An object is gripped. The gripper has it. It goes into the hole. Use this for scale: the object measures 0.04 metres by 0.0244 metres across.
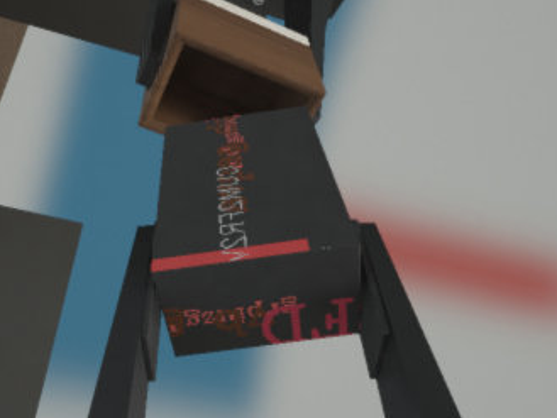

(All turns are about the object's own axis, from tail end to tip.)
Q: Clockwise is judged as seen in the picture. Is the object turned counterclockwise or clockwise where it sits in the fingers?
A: counterclockwise

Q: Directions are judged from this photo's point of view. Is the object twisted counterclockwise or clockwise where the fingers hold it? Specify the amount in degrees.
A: 8° counterclockwise

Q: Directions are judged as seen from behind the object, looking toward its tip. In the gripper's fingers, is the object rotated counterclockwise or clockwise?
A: counterclockwise

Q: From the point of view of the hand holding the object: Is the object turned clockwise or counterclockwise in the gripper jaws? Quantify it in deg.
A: 8° counterclockwise
